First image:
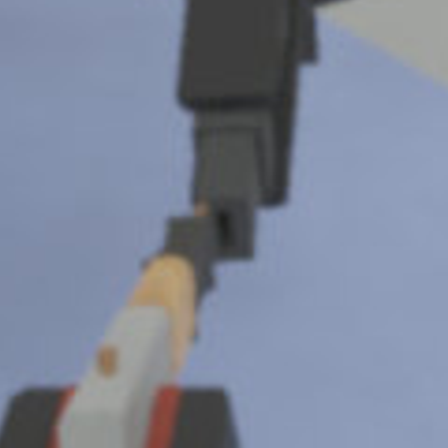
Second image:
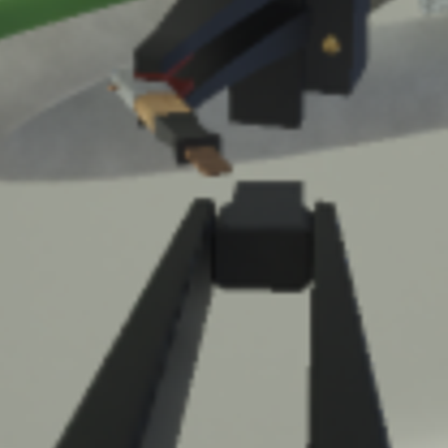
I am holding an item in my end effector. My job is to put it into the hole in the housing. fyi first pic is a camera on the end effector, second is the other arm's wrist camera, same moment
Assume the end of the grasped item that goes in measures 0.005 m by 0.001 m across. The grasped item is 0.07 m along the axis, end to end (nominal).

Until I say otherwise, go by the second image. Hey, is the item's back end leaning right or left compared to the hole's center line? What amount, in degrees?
Left, 21°
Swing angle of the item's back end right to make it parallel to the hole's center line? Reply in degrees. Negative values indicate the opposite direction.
21
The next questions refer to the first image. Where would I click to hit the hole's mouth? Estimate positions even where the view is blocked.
(224, 230)
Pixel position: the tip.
(205, 221)
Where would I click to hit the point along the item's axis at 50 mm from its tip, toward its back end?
(137, 373)
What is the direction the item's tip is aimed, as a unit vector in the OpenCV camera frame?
[-0.09, -0.18, 0.98]
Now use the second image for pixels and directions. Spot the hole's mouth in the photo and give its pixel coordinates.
(270, 199)
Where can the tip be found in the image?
(219, 173)
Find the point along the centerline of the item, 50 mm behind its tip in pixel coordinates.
(151, 99)
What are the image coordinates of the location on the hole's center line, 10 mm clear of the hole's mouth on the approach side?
(273, 179)
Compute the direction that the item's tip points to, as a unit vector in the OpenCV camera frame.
[0.34, 0.30, -0.89]
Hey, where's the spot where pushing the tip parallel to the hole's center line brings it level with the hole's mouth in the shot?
(213, 193)
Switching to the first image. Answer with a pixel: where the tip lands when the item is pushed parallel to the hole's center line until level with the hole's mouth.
(211, 171)
